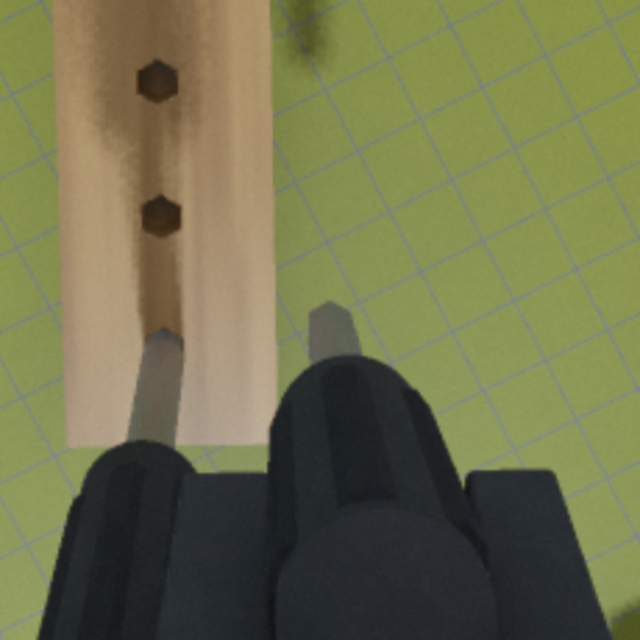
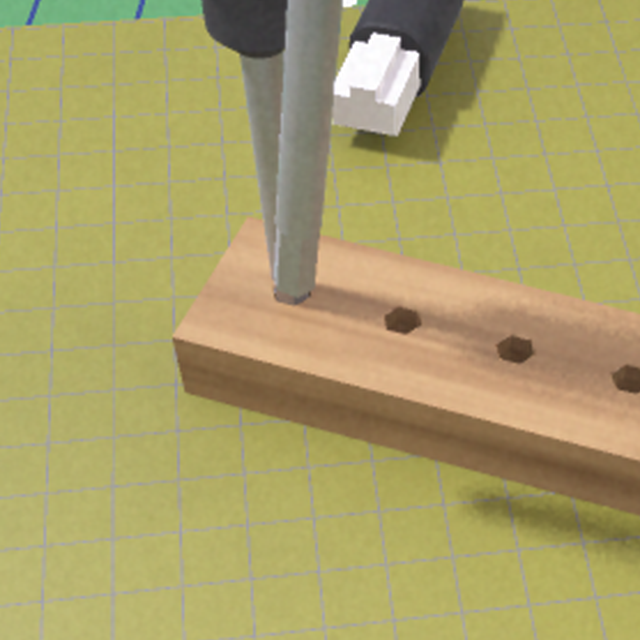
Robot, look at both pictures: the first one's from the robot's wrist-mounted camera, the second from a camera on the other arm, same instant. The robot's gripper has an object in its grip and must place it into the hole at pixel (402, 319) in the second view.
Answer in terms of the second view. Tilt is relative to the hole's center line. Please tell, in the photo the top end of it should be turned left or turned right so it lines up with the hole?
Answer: left
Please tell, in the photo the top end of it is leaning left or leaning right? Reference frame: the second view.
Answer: right
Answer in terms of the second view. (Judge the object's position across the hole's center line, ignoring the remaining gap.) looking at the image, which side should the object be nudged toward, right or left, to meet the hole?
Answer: right
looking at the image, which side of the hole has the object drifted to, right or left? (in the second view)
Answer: left
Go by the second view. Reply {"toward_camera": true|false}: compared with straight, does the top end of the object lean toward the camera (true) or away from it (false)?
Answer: {"toward_camera": true}
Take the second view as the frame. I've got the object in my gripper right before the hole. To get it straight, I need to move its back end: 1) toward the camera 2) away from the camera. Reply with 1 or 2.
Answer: 2
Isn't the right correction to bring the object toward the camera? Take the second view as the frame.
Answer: No
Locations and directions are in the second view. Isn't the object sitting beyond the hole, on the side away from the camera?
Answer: No
